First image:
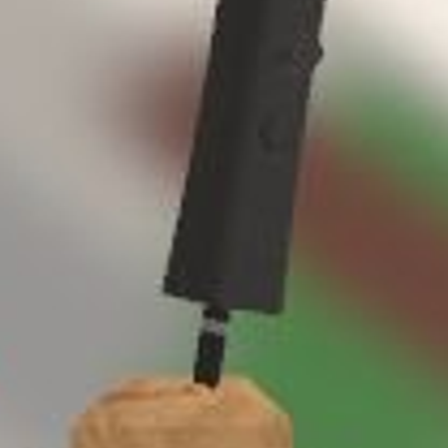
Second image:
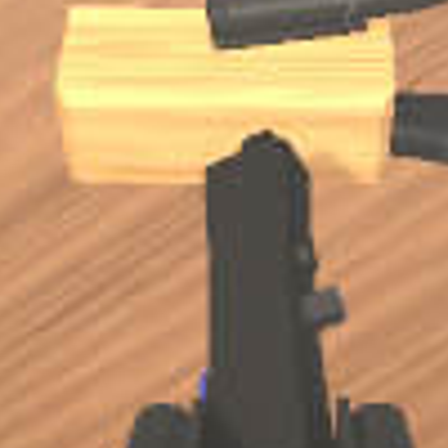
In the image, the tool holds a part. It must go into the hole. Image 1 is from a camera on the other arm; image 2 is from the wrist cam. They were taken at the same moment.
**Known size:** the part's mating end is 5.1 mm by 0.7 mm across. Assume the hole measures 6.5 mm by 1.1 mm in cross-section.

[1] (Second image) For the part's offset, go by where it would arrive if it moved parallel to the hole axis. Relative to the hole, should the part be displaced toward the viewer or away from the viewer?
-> Away from the viewer
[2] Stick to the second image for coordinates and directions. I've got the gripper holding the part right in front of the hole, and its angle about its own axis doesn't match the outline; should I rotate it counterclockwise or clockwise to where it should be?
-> Rotate it 27° clockwise.
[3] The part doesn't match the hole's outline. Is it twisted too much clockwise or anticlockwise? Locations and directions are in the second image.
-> anticlockwise
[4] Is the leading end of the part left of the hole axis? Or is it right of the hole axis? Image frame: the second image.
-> right
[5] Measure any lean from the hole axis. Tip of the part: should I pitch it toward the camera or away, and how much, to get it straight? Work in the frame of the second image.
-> Toward, 10°
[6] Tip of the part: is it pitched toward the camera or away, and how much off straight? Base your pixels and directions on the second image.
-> Away, 10°
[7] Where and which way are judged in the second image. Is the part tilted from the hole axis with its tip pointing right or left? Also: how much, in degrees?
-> 2° left
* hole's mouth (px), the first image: (188, 387)
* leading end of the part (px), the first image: (206, 386)
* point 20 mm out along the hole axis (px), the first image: (188, 184)
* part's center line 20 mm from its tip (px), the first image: (241, 178)
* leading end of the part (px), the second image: (255, 136)
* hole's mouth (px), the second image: (226, 142)
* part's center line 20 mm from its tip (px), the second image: (260, 249)
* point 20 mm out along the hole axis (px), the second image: (219, 276)
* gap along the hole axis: 0.4 mm
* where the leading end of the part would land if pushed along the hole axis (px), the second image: (255, 133)
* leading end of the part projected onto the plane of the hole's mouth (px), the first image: (206, 390)
